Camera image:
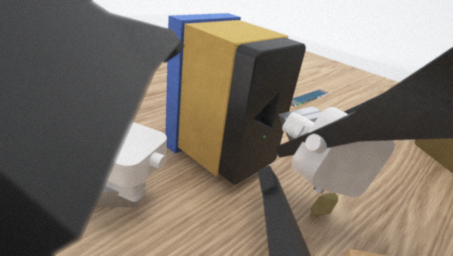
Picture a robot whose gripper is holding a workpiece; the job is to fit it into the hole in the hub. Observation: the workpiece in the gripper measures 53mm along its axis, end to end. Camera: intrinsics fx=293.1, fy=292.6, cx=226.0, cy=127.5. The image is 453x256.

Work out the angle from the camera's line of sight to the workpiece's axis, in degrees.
50°

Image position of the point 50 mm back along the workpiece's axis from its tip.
(351, 159)

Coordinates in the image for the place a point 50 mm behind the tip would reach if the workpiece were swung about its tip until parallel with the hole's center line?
(363, 157)

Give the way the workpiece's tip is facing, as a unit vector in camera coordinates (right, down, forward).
[-0.48, -0.44, 0.76]

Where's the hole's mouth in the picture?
(269, 113)

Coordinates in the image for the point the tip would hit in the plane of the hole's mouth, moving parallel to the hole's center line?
(270, 109)

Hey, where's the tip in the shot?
(293, 121)

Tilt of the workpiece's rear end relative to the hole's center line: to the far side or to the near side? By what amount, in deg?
near side, 17°

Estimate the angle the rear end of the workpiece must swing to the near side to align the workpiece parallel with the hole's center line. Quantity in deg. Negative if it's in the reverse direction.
-17

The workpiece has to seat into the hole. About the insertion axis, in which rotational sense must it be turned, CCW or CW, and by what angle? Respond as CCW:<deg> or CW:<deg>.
CCW:27

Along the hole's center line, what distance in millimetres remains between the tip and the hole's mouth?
19.4 mm

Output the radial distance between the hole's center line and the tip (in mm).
2.6 mm
